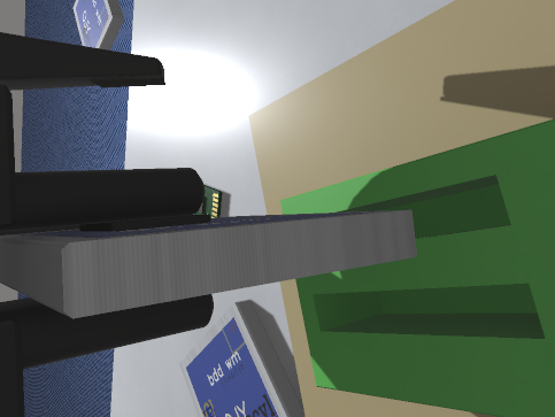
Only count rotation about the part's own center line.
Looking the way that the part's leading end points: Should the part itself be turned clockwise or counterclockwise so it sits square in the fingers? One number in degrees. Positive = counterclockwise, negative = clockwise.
0.0
